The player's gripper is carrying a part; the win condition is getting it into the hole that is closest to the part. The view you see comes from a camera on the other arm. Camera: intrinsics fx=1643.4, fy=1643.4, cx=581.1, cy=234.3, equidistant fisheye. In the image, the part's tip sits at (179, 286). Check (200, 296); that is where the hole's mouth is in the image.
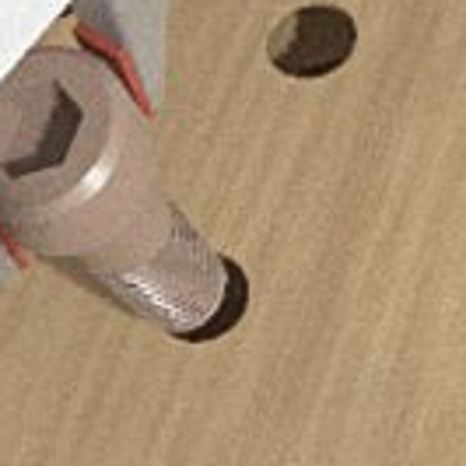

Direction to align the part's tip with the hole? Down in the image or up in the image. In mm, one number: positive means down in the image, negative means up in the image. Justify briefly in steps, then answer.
Lower end at (179, 286), hole at (200, 296)
Gap along the axis ≈ 12.5 mm
Pushed straight in, it lands at (195, 311)
Its miss has a component of 15.2 px down in the image
Scale that way ≈ 4.47 px/mm
Offset = 15.2 / 4.47 = 3.4 mm
=> -3.4

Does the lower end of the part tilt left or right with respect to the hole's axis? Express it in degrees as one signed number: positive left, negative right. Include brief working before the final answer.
Lower end at (179, 286)
50 mm back along its center line: (93, 194)
If it were straight, that would be at (108, 170)
The difference has a component of 12.9 px left
At about 5.42 px/mm, that's 12.9 / 5.42 = 2.4 mm
Its upper end leans asin(2.4 / 50) = 3° that way, so its lower end points right
=> -3

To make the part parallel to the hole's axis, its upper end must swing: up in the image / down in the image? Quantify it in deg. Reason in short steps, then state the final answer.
Lower end at (179, 286)
50 mm back along its center line: (93, 194)
If it were straight, that would be at (108, 170)
The difference has a component of 22.6 px down in the image
At about 5.2 px/mm, that's 22.6 / 5.2 = 4.3 mm
Its upper end leans asin(4.3 / 50) = 5° that way, so its lower end points up in the image
=> 5 degrees up

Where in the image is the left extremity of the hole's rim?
(153, 296)

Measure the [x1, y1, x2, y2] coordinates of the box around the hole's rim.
[152, 250, 249, 342]

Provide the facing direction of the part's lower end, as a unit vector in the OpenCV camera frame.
[0.08, 0.35, 0.93]

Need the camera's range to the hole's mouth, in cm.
34.4 cm

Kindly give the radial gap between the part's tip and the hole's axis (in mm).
3.5
